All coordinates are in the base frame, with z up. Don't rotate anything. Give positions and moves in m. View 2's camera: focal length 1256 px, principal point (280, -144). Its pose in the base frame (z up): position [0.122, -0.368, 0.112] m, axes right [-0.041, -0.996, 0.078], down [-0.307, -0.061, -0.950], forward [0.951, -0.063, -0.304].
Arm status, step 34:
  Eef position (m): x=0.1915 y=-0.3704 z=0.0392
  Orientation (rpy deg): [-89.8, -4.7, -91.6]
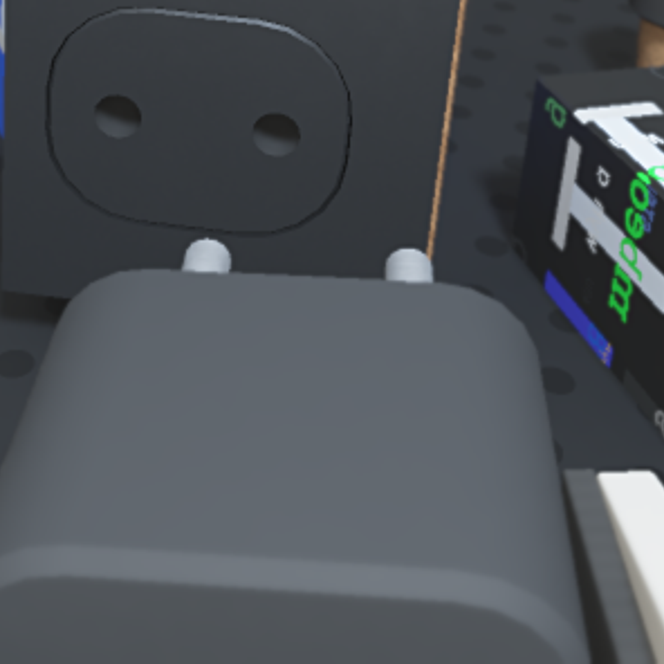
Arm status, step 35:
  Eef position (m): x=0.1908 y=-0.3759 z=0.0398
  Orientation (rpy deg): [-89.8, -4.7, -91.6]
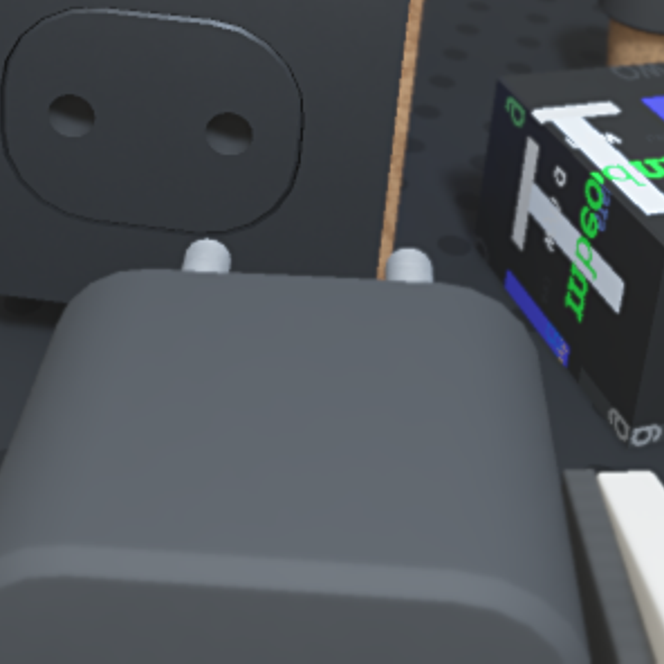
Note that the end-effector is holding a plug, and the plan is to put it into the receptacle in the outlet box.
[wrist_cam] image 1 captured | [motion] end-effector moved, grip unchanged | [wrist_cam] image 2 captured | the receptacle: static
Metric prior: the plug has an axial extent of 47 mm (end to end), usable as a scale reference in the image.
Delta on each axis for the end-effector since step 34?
x=-0.0007 y=-0.0055 z=0.0006

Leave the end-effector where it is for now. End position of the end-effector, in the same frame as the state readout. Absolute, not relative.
x=0.1908 y=-0.3759 z=0.0398
